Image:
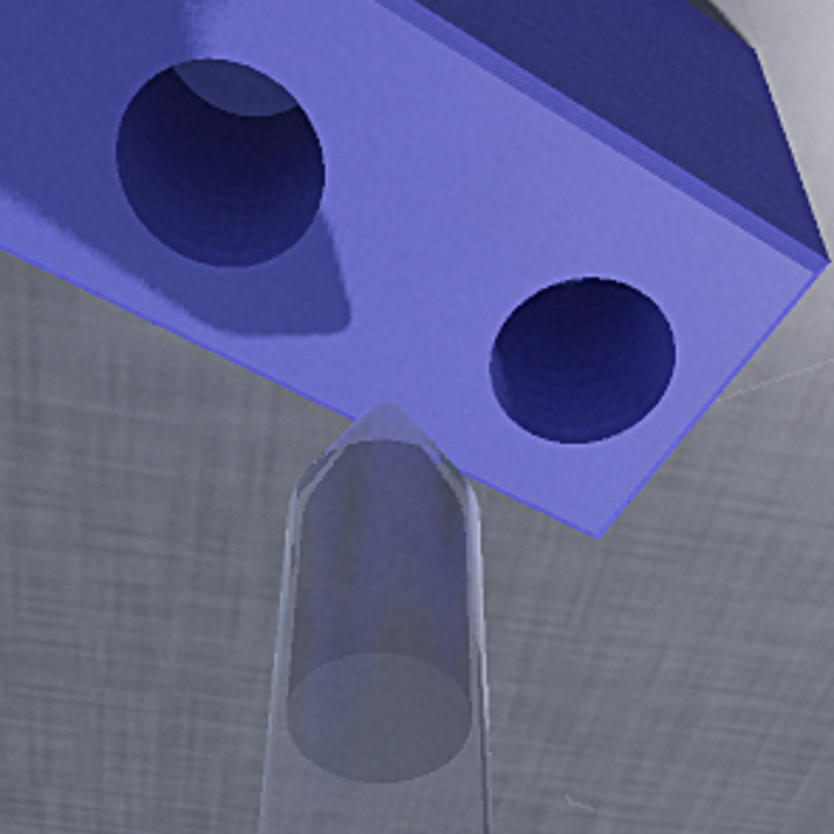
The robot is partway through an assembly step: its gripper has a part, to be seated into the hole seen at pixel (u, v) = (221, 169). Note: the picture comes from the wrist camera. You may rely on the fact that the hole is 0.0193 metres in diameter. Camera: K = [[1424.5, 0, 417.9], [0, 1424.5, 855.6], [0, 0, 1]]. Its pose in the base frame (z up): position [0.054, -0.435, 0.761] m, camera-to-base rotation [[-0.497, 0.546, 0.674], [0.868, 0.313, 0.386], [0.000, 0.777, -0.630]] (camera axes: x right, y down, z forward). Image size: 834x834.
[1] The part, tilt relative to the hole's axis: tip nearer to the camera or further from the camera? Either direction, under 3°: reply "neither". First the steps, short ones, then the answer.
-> Tip at (386, 420)
50 mm back along its center line: (377, 806)
If it were straight, that would be at (377, 806)
The difference has a component of 0.0 px further from the camera
At about 8.72 px/mm, that's 0.0 / 8.72 = 0.0 mm
Its tail end leans asin(0.0 / 50) = 0° that way
=> neither
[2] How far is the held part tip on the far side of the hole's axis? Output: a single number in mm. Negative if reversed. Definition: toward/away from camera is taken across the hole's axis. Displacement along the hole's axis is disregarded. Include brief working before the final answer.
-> Tip at (386, 420), hole at (221, 169)
Gap along the axis ≈ 11.5 mm
Pushed straight in, it lands at (387, 355)
Its miss has a component of 161.5 px further from the camera
Scale that way ≈ 9.66 px/mm
Offset = 161.5 / 9.66 = 16.7 mm
=> 16.7
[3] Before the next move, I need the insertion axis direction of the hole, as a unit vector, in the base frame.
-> [0.00, 0.00, -1.00]
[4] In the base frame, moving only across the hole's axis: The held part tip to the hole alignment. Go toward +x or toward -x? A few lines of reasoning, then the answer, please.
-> Move to the right ≈ -17.8 mm, along [-0.36, 0.93, 0.00]
Move further from the camera ≈ -16.7 mm, along [0.93, 0.36, 0.00]
x: -17.8 × -0.36 + -16.7 × 0.93 = -9.1 mm
=> -x
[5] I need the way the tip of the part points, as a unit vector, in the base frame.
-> [0.00, 0.00, -1.00]
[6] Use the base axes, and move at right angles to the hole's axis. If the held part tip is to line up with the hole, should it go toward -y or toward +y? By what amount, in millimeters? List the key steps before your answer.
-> Move to the right ≈ -17.8 mm, along [-0.36, 0.93, 0.00]
Move further from the camera ≈ -16.7 mm, along [0.93, 0.36, 0.00]
y: -17.8 × 0.93 + -16.7 × 0.36 = -22.6 mm
=> 22.6 mm -y
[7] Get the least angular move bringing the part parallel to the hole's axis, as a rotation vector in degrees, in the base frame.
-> [0, 0, 0]
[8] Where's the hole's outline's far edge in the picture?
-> (217, 266)
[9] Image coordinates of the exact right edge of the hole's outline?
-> (324, 184)
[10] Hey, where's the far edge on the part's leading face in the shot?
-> (383, 439)
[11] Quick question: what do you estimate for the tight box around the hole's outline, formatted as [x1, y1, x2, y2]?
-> [116, 59, 324, 266]
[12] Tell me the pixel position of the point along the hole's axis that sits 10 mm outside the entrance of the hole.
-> (211, 222)
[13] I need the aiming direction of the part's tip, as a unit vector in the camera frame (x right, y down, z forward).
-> [0.00, -0.78, 0.63]
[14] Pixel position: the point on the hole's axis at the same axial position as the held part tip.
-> (209, 231)
